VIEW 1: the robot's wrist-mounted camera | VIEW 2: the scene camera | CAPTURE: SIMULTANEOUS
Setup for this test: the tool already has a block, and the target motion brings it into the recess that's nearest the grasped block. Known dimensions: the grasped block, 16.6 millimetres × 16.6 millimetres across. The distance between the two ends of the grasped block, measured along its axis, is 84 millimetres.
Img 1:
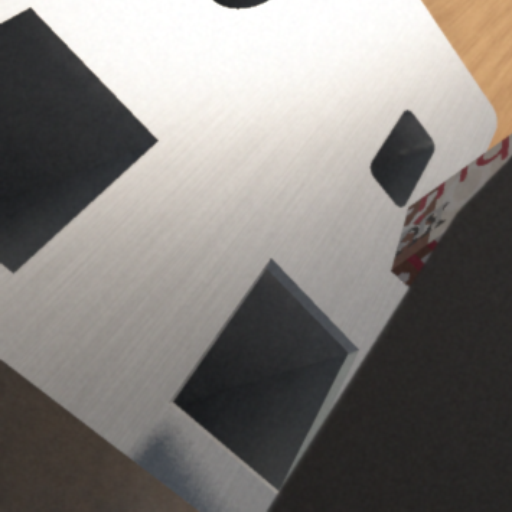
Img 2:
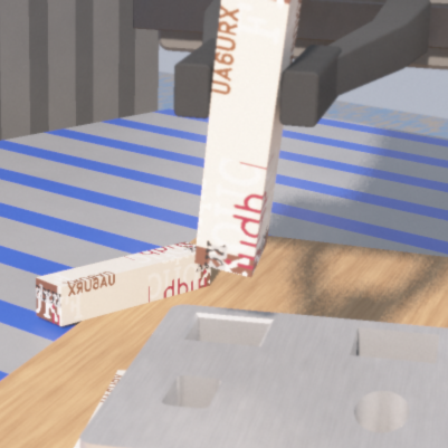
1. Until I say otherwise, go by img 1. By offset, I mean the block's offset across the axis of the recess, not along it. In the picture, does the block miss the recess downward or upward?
It misses upward in the picture.
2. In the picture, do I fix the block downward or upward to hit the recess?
Fix it downward in the picture.
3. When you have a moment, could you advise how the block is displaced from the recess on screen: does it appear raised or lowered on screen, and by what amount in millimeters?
Raised, 7.2 mm
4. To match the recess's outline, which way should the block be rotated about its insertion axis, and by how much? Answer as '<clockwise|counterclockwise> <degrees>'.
counterclockwise 4
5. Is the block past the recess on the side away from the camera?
Yes
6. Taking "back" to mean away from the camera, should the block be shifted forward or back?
forward
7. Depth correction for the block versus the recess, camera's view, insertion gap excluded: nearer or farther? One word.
nearer
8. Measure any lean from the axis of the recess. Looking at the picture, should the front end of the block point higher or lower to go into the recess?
higher
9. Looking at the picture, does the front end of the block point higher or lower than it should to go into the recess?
lower
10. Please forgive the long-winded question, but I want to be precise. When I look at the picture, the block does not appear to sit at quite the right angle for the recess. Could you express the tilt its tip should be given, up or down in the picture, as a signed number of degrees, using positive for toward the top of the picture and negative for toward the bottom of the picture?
+19°
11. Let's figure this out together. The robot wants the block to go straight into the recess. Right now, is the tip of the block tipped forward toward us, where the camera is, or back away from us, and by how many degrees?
Forward toward us, 10 degrees.
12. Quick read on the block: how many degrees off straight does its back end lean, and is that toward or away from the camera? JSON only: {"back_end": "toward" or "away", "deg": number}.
{"back_end": "away", "deg": 10}
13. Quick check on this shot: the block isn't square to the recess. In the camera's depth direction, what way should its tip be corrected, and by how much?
Away from the camera, 10°
